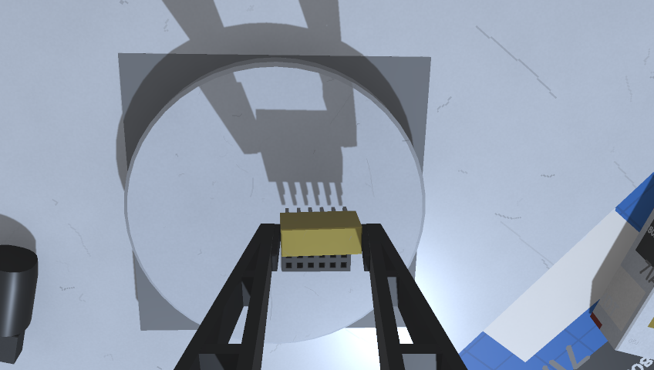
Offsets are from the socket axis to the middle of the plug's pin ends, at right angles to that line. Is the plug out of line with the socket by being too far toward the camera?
Yes

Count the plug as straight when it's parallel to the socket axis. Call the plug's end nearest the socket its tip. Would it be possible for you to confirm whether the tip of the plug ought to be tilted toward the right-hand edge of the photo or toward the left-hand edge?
It ought to be tilted toward the right-hand edge.

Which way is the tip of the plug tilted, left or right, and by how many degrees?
Left, 2 degrees

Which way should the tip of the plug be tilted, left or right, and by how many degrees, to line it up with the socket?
Right, 2 degrees
